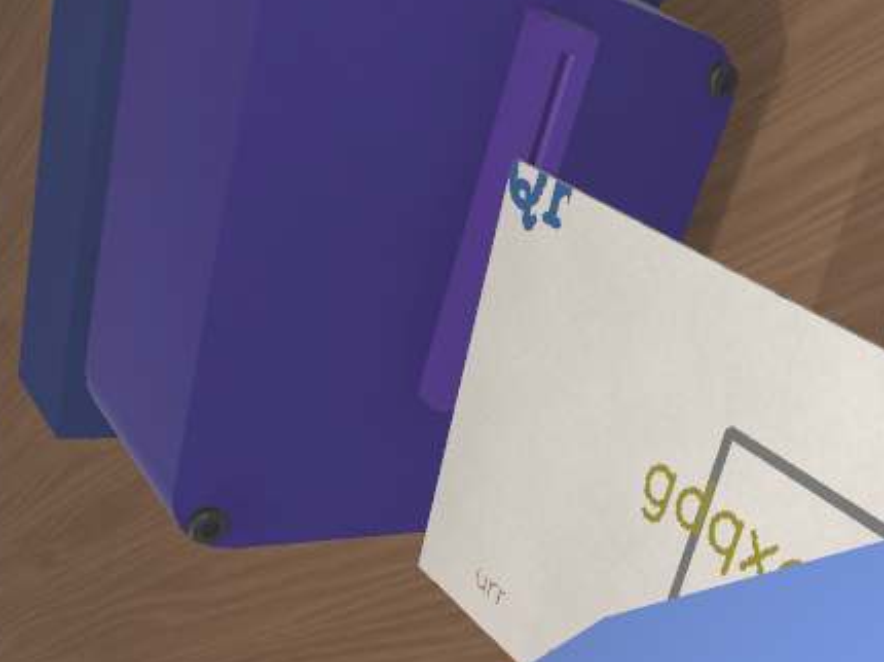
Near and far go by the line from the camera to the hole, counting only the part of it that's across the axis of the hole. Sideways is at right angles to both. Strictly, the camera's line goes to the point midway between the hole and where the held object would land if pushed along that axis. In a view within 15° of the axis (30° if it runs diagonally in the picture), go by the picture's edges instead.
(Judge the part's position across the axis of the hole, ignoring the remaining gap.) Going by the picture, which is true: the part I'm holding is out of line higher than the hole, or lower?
lower

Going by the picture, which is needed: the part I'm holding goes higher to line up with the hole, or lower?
higher

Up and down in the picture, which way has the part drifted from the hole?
Down

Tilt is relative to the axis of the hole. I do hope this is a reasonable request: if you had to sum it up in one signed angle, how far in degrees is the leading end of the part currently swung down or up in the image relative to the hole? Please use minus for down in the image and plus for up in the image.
-5°

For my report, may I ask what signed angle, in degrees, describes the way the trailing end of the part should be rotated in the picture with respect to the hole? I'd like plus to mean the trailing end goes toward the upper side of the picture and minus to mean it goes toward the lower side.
-5°

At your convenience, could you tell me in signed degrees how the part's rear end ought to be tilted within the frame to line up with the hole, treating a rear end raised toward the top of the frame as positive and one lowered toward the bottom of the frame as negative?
-5°

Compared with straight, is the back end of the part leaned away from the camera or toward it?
Toward the camera

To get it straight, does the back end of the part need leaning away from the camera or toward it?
Away from the camera

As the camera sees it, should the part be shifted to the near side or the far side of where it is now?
the far side

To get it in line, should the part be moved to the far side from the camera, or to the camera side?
To the far side from the camera, 18.3 mm.

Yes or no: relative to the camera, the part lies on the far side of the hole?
No
